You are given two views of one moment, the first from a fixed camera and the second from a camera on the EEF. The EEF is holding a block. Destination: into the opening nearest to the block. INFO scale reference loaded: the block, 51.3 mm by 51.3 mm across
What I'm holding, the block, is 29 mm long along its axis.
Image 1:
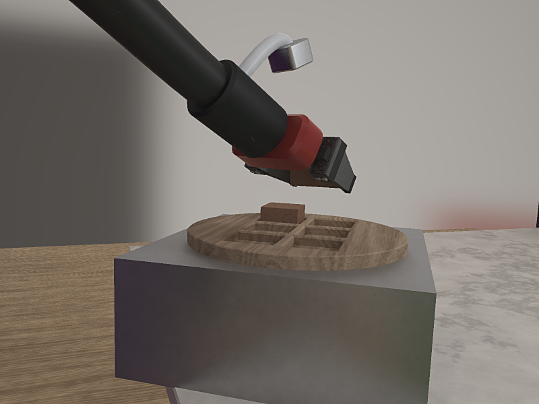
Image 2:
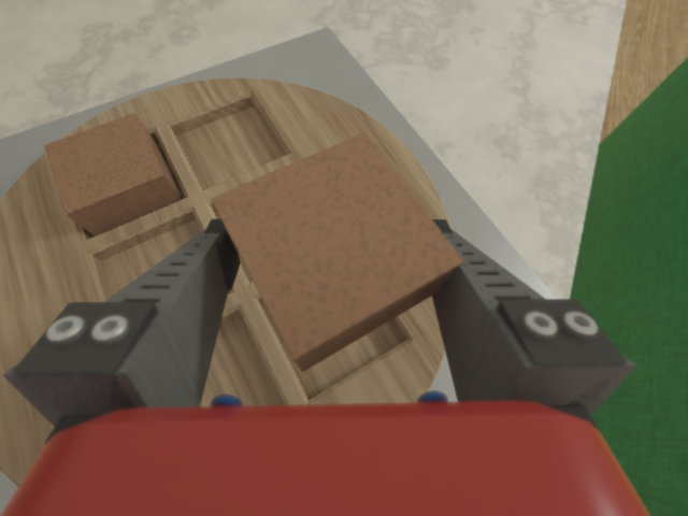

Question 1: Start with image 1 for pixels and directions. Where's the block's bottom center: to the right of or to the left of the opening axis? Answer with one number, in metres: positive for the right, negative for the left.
0.0021
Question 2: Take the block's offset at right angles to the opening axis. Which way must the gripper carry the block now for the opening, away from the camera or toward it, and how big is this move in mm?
Toward the camera, 1.5 mm.
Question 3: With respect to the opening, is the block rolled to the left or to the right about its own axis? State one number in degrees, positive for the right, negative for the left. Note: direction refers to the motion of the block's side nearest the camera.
0
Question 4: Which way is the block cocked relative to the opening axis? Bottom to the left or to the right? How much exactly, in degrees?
0°
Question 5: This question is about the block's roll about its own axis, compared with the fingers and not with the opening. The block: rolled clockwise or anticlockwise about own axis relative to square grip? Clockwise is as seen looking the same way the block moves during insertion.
anticlockwise
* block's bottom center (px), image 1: (318, 184)
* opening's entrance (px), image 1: (313, 242)
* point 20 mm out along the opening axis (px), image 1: (314, 224)
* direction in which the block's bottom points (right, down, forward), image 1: [-0.03, 0.99, 0.14]
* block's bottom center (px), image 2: (333, 268)
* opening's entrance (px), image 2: (331, 318)
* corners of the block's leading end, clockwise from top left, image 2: (236, 243), (357, 186), (434, 294), (302, 372)
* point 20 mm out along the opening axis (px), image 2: (331, 307)
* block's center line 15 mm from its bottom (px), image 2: (333, 250)
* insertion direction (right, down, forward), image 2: [-0.03, 0.40, 0.92]
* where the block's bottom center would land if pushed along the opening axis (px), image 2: (332, 313)
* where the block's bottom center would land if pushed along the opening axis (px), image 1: (315, 242)
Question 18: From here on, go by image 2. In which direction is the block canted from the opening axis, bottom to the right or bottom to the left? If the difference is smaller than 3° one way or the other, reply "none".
none
